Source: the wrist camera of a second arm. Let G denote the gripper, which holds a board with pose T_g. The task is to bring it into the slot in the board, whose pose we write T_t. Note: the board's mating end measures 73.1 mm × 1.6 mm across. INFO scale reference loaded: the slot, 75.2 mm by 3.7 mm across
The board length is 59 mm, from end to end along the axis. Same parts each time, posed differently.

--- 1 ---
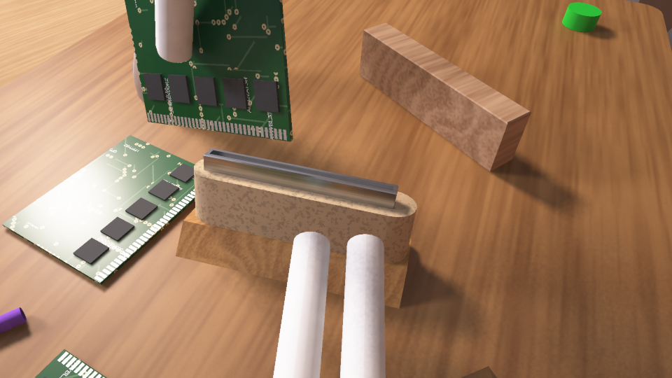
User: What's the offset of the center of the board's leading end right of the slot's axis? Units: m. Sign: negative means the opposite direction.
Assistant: -0.0334

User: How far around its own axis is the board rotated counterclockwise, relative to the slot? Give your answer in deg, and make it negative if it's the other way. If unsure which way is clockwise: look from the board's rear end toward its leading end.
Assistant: -19

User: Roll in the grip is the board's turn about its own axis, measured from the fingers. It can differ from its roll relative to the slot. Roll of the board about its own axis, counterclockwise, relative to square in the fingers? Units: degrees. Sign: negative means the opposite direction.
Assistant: 31

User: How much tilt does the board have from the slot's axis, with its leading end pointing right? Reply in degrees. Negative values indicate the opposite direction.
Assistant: 8

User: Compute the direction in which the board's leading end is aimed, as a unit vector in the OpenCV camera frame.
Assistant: [0.04, 0.92, 0.38]

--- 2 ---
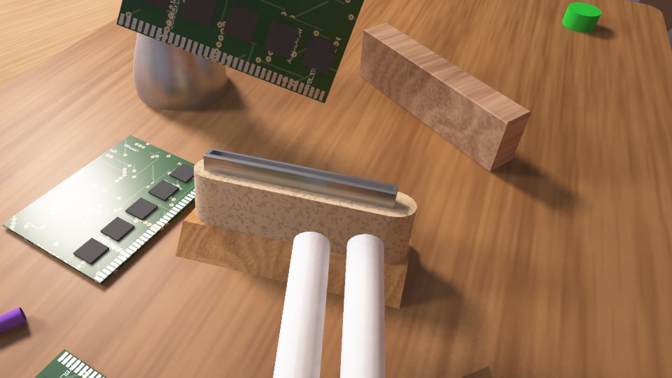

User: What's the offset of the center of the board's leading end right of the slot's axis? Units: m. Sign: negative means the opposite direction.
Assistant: -0.0284

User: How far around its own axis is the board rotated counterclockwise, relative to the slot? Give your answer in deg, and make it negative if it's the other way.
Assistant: 17

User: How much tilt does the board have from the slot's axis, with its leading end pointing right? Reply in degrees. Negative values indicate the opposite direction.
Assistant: -17

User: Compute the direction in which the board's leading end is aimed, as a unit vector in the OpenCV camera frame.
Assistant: [-0.36, 0.90, 0.26]

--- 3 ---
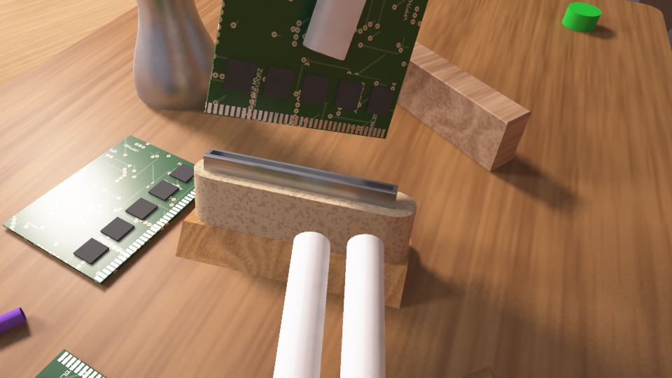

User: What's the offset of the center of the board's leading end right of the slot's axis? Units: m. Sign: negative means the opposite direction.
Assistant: -0.0002

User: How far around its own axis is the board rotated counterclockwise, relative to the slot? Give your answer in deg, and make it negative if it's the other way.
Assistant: 34

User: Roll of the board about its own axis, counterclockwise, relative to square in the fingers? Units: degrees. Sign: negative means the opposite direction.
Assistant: 0

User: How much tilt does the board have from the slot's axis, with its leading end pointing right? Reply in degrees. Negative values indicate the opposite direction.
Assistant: -9

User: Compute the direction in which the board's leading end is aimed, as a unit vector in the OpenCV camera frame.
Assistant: [-0.25, 0.90, 0.37]

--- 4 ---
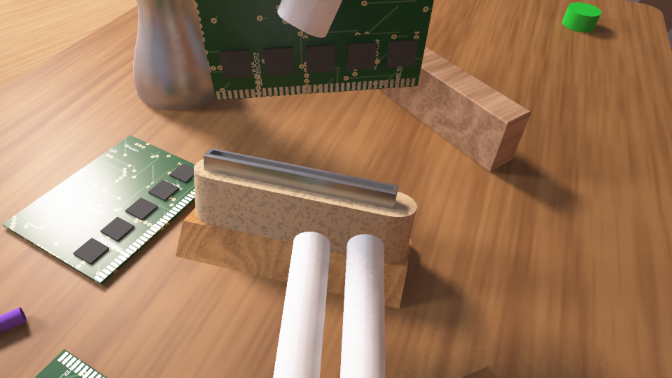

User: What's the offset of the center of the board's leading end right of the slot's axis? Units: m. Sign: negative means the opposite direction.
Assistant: 0.0045

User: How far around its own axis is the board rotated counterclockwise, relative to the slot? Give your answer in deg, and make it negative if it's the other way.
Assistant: 22

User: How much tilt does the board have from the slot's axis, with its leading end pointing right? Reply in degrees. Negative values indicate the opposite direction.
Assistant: 5

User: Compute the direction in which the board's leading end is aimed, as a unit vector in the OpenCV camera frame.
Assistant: [-0.02, 0.64, 0.77]
